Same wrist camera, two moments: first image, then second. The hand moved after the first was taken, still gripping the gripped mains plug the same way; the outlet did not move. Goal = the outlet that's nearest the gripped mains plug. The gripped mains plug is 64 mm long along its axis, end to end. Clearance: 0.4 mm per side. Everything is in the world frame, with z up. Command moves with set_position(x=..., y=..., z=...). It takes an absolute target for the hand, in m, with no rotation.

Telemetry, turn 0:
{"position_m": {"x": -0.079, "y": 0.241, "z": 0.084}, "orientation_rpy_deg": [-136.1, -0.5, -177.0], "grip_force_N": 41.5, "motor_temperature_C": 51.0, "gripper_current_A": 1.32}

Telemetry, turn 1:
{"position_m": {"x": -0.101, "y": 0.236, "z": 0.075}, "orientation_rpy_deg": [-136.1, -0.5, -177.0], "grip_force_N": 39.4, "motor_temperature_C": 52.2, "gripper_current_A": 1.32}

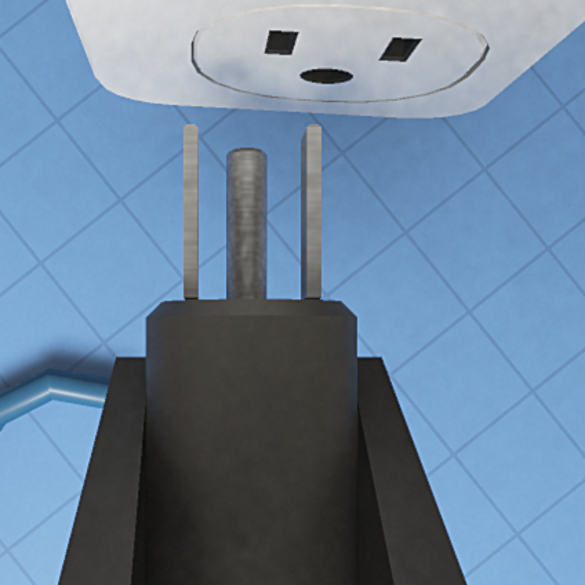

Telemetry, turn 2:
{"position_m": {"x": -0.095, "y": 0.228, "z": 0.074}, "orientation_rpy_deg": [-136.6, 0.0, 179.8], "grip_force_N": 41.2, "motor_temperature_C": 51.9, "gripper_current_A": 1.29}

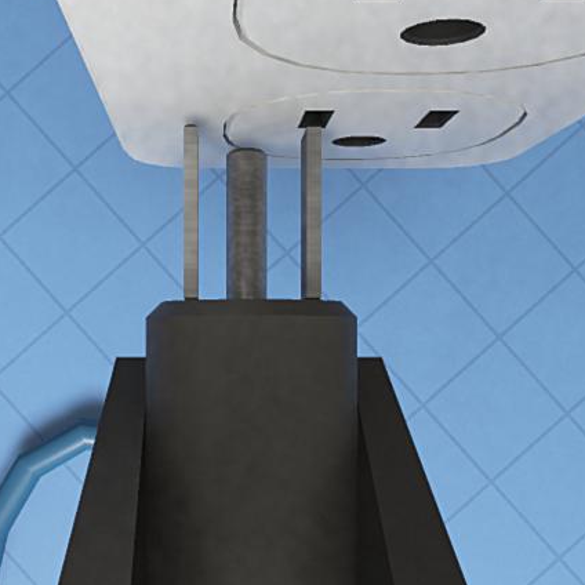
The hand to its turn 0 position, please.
set_position(x=-0.079, y=0.241, z=0.084)
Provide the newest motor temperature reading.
51.9 C
